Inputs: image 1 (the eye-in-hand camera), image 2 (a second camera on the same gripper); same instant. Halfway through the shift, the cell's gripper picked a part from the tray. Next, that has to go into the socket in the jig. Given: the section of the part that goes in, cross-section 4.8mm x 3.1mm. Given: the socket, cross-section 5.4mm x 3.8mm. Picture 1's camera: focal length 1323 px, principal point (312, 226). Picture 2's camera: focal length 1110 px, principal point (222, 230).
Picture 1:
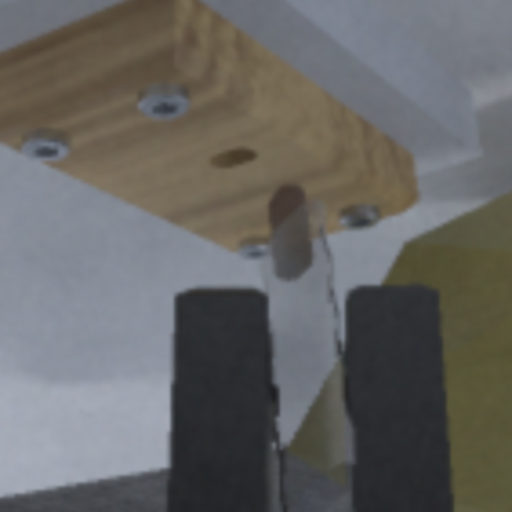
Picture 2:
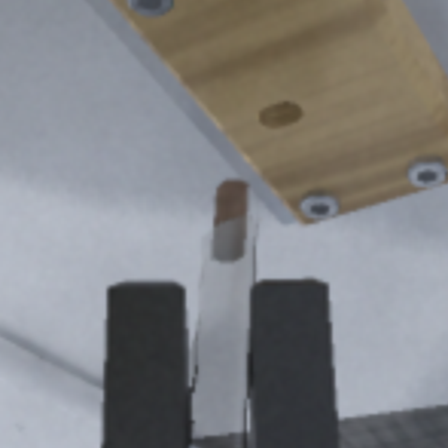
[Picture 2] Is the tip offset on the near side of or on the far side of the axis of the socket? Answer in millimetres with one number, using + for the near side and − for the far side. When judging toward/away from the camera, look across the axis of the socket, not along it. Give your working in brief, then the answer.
Picture 2: tip at (232, 185), socket at (280, 115)
Picture 1: tip at (286, 198), socket at (232, 158)
Let g be the gap along the axis, d the offset away from picture 2's camera, and s the offset to the right in picture 2
s ≈ -5.1 mm
In picture 2 it looks 8.2 mm out along the axis: 0.74 g + 0.67 d + 0.02 s = 8.2
In picture 1 it looks 4.4 mm out along the axis: 0.91 g - 0.41 d + 0.01 s = 4.4
Solving: g = 7.0 mm, d = 4.7 mm
=> -4.7
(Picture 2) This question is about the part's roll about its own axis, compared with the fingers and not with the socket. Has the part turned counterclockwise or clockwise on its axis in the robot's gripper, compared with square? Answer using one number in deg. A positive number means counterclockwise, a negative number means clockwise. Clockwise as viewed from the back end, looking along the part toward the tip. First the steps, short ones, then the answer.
Across its tip, its midline runs from (220, 183) to (244, 188)
Square in the fingers, that would run from (219, 185) to (246, 186)
So it's rolled about 25° clockwise
=> -25
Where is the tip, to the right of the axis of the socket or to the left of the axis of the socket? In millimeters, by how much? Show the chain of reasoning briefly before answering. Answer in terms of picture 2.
Tip at (232, 185), socket at (280, 115)
Gap along the axis ≈ 7.0 mm
Pushed straight in, it lands at (235, 140)
Its miss has a component of 43.6 px left
Scale that way ≈ 8.49 px/mm
Offset = 43.6 / 8.49 = 5.1 mm
=> Left, 5.1 mm
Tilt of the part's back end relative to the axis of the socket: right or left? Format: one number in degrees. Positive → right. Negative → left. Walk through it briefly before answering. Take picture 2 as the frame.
Tip at (232, 185)
20 mm back along its center line: (221, 356)
If it were straight, that would be at (223, 335)
The difference has a component of 1.9 px left
At about 9.29 px/mm, that's 1.9 / 9.29 = 0.2 mm
Its back end leans asin(0.2 / 20) = 1° that way, so its tip points right
=> -1
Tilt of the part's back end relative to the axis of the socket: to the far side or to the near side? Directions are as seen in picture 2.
Far side
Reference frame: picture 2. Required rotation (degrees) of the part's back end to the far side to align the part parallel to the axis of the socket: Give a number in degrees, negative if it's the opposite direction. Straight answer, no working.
-18
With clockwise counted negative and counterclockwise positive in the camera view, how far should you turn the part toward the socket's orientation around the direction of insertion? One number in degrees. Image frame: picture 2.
-33°
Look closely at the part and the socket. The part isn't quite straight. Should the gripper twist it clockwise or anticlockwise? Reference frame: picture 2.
clockwise
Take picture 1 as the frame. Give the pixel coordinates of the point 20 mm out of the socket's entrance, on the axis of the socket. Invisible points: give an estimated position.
(246, 341)
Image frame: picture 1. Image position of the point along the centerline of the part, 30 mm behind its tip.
(316, 464)
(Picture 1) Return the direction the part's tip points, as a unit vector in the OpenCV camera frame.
[-0.10, -0.77, 0.63]
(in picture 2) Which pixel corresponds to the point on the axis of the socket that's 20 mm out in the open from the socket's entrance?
(275, 257)
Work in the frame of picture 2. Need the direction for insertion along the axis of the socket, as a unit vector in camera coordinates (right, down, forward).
[0.05, -0.80, 0.59]
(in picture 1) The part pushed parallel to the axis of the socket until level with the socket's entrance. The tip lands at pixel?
(280, 135)
